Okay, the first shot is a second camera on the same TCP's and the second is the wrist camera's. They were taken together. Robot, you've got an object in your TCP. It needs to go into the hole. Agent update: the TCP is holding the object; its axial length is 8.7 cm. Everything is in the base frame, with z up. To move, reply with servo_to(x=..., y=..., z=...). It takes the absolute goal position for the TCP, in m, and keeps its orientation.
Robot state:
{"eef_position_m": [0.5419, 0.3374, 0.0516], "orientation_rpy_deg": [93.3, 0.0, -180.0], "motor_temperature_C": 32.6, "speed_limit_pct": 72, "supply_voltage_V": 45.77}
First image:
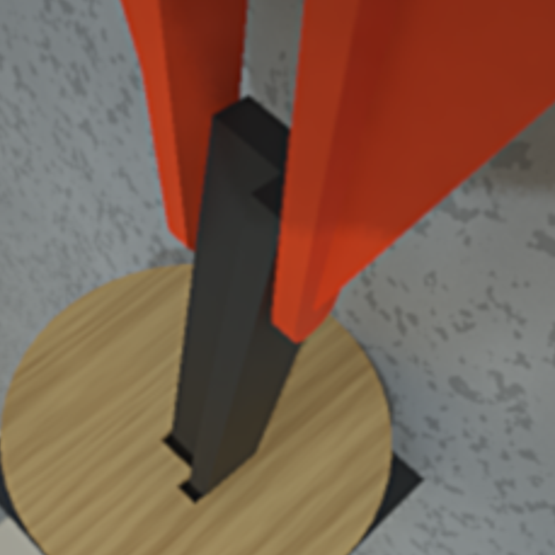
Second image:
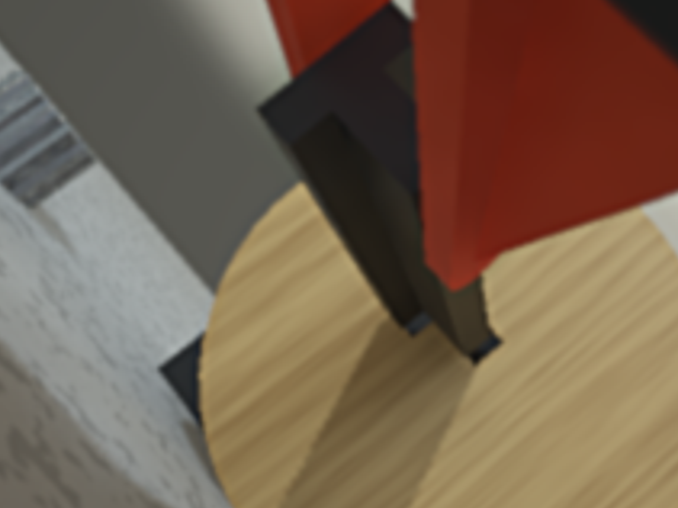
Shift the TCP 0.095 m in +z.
servo_to(x=0.5419, y=0.3374, z=0.1466)
